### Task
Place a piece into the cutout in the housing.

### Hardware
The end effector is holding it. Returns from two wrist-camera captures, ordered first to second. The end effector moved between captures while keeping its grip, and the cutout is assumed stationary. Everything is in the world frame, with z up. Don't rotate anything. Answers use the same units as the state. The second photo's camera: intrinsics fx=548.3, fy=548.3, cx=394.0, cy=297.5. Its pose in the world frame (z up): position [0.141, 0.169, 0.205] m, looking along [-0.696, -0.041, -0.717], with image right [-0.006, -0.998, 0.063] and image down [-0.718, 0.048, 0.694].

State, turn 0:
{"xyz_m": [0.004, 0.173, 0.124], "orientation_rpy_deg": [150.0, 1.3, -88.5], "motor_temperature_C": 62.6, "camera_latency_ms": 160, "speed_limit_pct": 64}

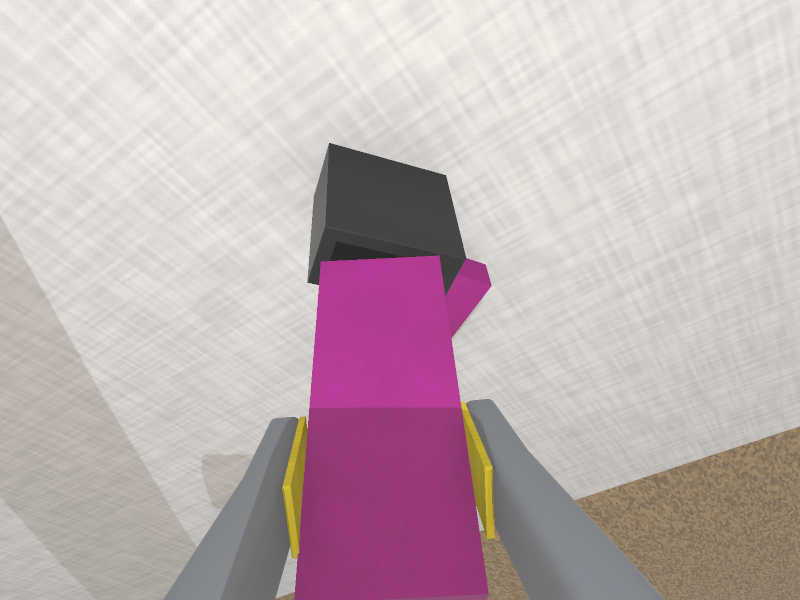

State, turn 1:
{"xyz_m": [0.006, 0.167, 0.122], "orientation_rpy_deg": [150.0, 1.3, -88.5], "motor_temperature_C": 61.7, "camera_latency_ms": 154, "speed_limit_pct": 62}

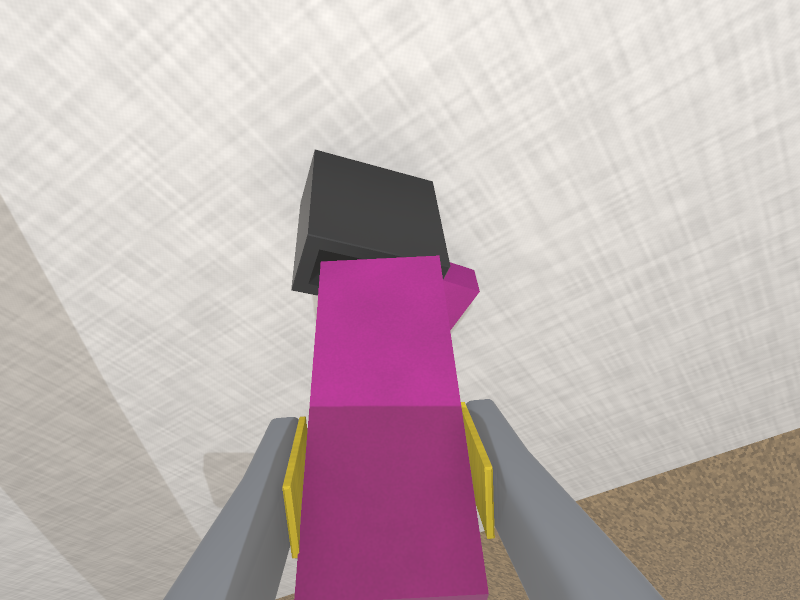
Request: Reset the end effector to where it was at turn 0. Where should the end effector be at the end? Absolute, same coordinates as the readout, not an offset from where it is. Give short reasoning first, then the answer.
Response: Now at [0.006, 0.167, 0.122]
Move by [-0.002, 0.006, 0.002]
x: 0.006 - 0.002 = 0.004
y: 0.167 + 0.006 = 0.173
z: 0.122 + 0.002 = 0.124
=> [0.004, 0.173, 0.124]

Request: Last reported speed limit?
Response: 62%
